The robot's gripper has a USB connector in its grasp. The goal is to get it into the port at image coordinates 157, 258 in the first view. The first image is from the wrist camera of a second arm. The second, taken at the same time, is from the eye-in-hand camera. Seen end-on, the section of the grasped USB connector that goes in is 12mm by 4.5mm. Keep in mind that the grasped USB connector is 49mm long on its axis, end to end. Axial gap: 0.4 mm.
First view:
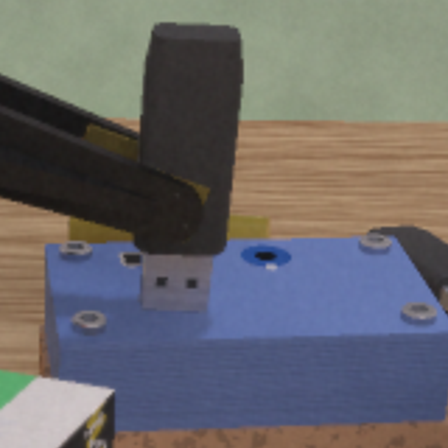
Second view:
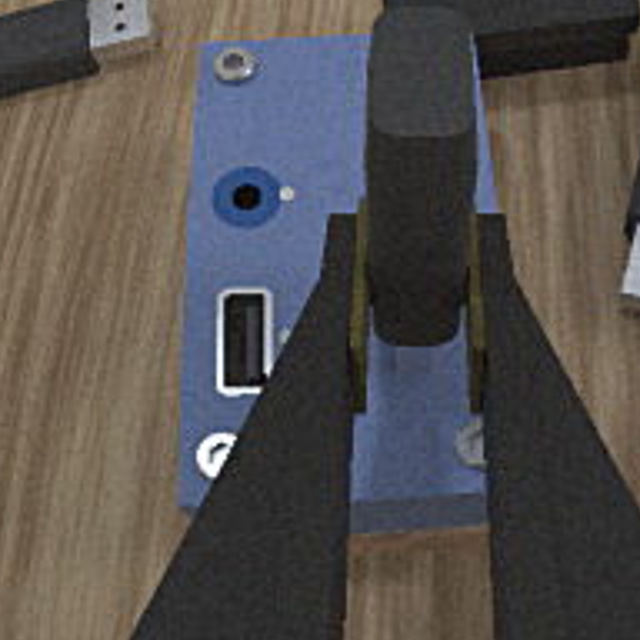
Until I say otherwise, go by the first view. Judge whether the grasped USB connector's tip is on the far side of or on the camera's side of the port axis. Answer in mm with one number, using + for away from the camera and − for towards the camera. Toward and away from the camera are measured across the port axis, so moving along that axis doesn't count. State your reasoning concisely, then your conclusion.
The first view: leading end at (173, 305), port at (157, 258)
The second view: leading end at (414, 330), port at (244, 340)
Let g be the gap along the axis, d the offset away from the first view's camera, and s the offset to the right in the first view
s ≈ 3.2 mm
In the first view it looks -8.2 mm out along the axis: 0.91 g + 0.42 d = -8.2
In the second view it looks 19.6 mm across the axis (right is positive): -0.88 d + 0.47 s = 19.6
Solving: g = 0.5 mm, d = -20.6 mm
Answer: -20.6
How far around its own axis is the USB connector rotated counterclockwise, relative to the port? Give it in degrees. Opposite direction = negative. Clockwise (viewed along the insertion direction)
-4
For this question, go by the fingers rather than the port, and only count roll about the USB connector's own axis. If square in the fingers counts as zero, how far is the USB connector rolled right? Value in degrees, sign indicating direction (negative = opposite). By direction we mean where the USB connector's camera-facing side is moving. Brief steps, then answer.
Across its leading end, its midline runs from (139, 304) to (207, 307)
Square in the fingers, that would run from (139, 304) to (207, 307)
So it's rolled about 0°
Answer: 0
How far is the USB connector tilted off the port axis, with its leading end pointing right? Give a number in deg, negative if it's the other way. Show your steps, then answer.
Leading end at (173, 305)
30 mm back along its center line: (187, 145)
If it were straight, that would be at (180, 144)
The difference has a component of 6.3 px right
At about 6.02 px/mm, that's 6.3 / 6.02 = 1.0 mm
Its tail end leans asin(1.0 / 30) = 2° that way, so its leading end points left
Answer: -2
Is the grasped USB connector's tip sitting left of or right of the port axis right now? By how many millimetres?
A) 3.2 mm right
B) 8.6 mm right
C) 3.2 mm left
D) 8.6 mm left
A
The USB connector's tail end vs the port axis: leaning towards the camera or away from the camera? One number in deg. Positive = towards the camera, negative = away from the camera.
1
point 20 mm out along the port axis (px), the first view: (161, 158)
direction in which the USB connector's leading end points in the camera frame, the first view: [-0.05, 0.87, 0.49]
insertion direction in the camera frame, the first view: [-0.02, 0.88, 0.48]
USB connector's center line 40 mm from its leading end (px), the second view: (420, 136)
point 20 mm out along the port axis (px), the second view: (216, 265)
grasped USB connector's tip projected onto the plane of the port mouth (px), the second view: (414, 331)
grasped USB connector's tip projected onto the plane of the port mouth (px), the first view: (173, 307)
